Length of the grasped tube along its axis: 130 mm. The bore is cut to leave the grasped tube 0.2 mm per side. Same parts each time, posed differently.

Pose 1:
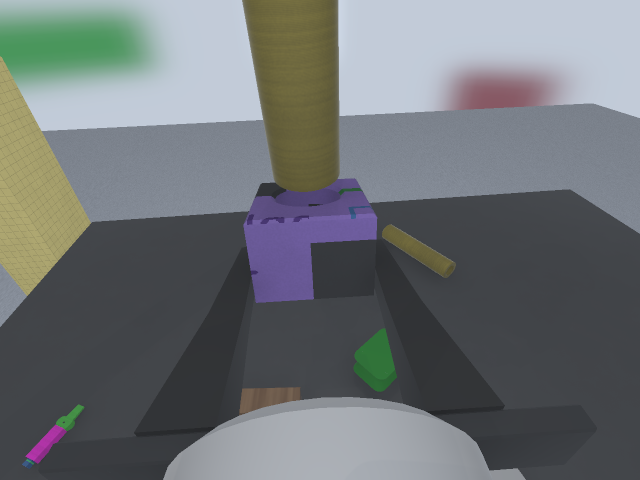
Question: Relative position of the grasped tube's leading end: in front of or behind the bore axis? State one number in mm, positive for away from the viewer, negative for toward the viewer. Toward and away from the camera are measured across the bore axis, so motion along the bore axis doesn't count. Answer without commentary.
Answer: 0.0

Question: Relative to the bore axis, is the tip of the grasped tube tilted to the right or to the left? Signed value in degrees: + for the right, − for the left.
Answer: 2

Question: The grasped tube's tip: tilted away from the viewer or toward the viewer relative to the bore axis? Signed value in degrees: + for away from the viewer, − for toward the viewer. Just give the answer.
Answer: 17

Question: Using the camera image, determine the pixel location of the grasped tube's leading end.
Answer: (306, 172)

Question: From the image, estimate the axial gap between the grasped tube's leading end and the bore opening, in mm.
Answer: 9.2 mm

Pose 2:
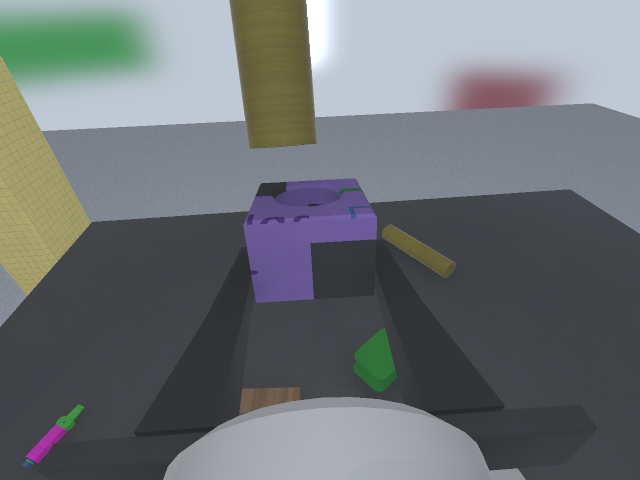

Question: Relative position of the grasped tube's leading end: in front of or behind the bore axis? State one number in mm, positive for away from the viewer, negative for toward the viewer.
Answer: 3.5

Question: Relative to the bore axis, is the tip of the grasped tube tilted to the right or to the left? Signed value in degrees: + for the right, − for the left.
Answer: 1

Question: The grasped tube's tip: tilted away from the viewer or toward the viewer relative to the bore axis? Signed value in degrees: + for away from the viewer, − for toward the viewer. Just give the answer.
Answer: -10

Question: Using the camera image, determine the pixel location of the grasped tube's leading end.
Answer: (283, 146)

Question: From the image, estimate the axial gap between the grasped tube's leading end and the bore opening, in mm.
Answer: 19.8 mm

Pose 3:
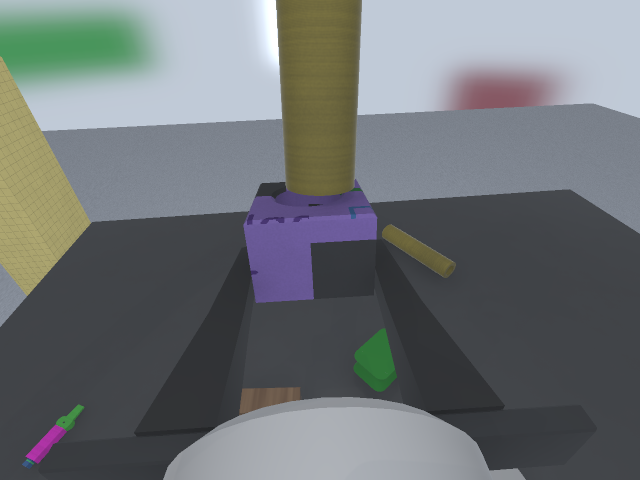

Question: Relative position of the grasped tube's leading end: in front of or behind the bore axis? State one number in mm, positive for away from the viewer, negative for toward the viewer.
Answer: -5.5

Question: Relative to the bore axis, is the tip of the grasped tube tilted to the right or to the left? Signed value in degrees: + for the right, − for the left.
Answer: -2

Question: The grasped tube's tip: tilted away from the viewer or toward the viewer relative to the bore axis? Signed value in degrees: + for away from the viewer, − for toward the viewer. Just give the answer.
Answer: -1

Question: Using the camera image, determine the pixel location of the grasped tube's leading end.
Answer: (320, 185)

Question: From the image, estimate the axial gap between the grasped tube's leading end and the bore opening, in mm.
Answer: 5.1 mm

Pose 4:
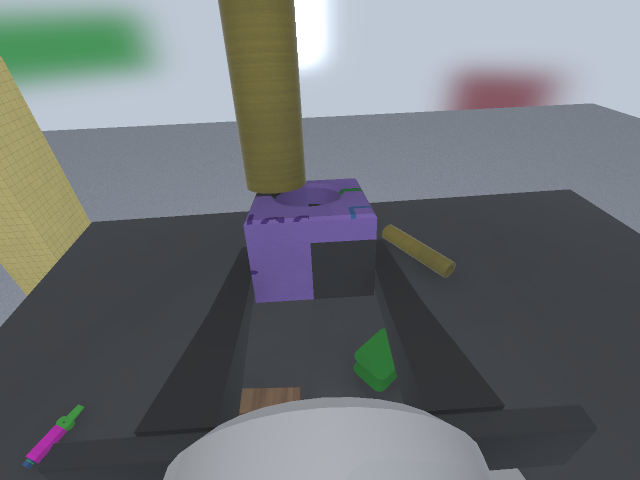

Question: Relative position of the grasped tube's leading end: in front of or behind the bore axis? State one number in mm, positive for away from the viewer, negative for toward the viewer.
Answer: 15.8

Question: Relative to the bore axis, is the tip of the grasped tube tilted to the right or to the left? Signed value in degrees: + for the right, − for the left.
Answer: 0

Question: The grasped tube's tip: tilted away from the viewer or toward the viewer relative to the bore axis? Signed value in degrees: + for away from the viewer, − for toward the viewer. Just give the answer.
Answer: 0

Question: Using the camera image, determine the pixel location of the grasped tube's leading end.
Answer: (276, 184)

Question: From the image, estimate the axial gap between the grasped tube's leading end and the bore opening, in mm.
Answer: 0.7 mm

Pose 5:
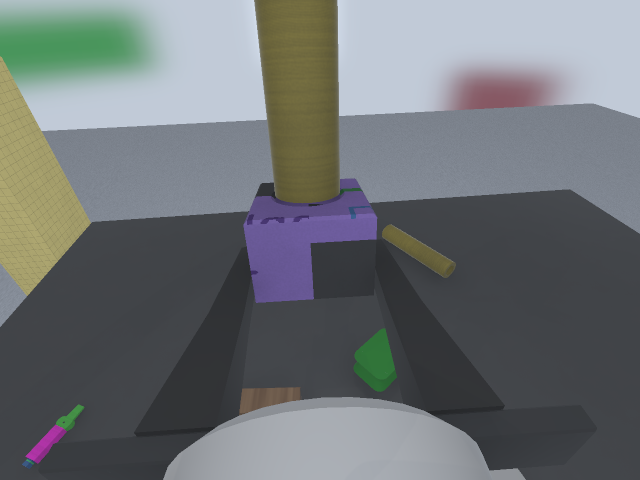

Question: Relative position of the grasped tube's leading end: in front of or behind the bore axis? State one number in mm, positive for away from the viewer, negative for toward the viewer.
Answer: 0.0

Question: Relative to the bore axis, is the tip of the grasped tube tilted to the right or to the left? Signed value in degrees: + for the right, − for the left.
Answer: 0

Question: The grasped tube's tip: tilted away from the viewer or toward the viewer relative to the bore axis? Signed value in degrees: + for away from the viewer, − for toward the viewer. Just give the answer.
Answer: 0

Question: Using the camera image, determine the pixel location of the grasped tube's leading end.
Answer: (307, 192)

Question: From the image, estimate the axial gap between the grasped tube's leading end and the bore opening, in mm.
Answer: 0.8 mm

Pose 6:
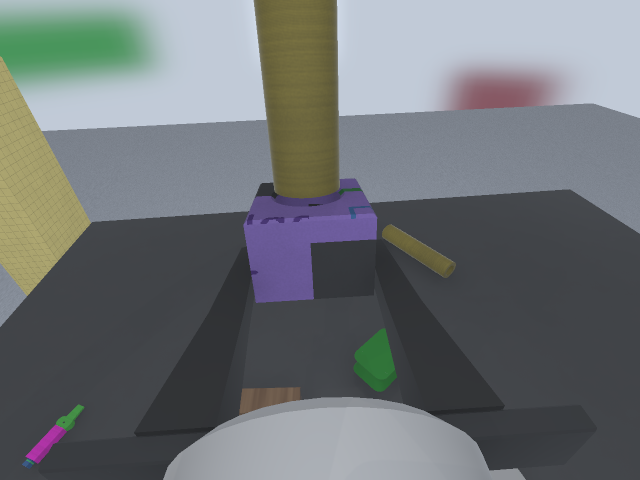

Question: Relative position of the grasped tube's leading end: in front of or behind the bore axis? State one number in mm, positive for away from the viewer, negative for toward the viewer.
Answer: 0.0

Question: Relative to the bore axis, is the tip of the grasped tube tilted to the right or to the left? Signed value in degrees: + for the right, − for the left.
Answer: 0

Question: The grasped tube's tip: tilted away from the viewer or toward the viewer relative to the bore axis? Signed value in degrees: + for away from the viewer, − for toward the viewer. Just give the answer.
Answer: 0

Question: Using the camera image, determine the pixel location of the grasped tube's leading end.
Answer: (307, 187)

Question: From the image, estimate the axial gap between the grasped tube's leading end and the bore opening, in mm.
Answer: 2.8 mm

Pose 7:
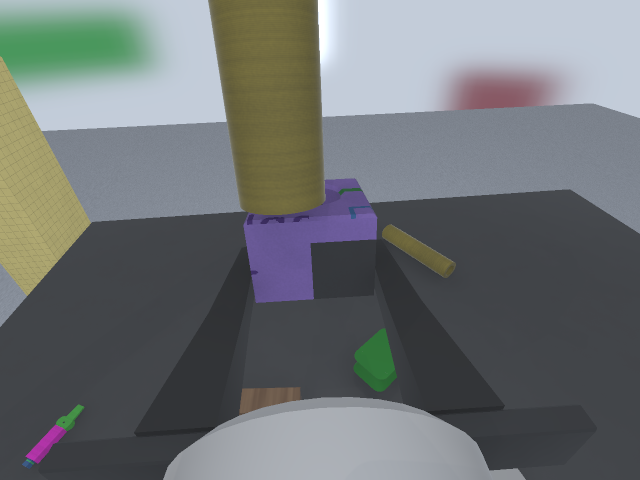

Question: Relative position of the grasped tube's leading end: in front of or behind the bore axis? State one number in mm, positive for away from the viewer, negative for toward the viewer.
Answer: -31.5

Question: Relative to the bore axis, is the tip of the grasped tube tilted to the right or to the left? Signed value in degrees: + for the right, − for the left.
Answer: 0

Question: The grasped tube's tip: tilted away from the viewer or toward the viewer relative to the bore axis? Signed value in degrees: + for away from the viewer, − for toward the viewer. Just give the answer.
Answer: -2

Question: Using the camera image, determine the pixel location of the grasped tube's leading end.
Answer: (283, 200)

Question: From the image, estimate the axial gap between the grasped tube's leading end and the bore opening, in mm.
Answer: 8.5 mm

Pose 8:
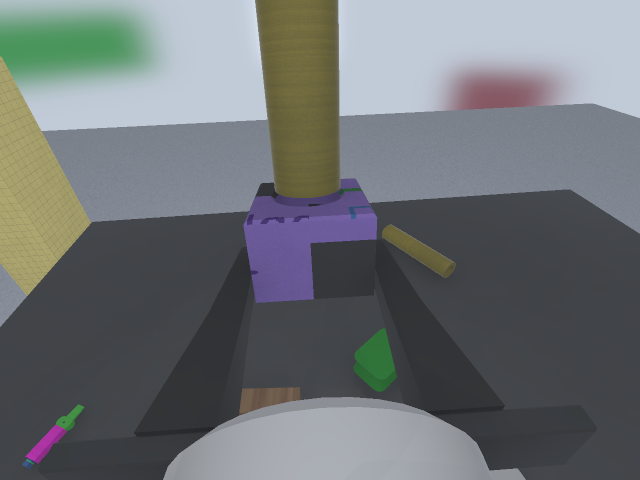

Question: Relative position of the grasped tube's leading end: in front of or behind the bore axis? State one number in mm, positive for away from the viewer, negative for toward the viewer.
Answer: -0.1

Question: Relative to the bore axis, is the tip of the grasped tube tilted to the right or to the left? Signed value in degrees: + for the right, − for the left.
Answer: 0

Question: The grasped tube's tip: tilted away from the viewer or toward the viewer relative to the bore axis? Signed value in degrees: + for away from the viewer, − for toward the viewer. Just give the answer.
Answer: 0

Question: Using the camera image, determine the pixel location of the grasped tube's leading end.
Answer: (307, 187)

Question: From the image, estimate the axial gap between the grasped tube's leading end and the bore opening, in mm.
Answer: 2.8 mm
